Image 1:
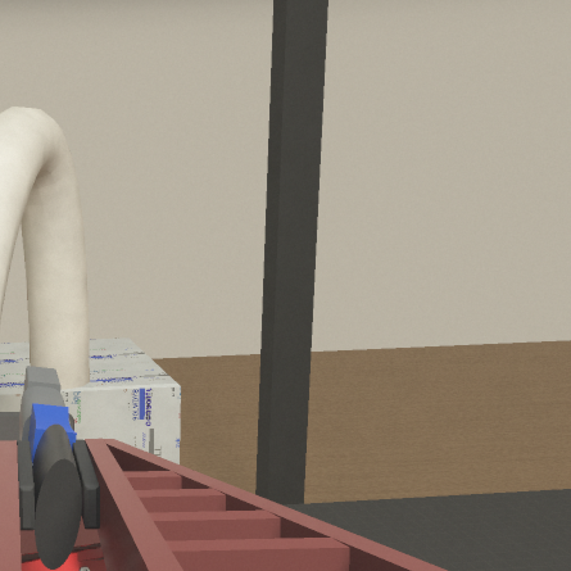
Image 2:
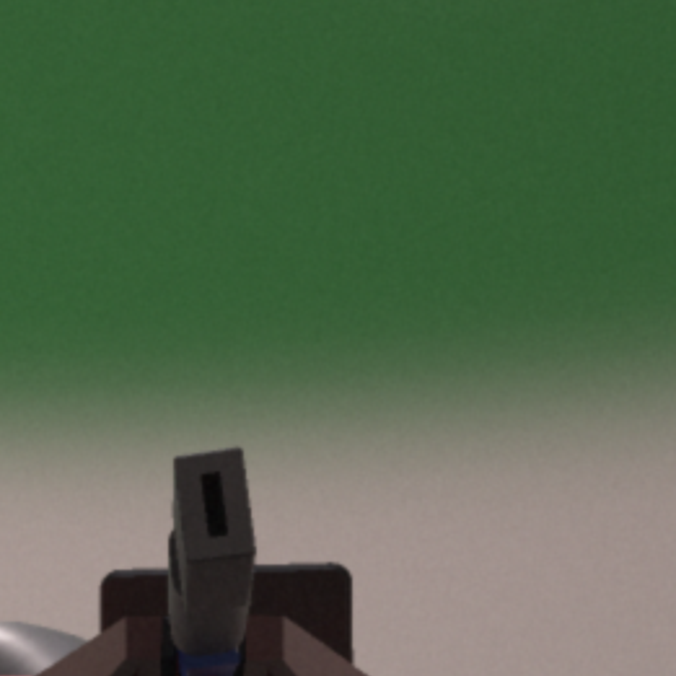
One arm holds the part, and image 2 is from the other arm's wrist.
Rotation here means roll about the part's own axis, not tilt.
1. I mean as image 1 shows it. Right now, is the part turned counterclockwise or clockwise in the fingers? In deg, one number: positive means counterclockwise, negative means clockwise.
-8
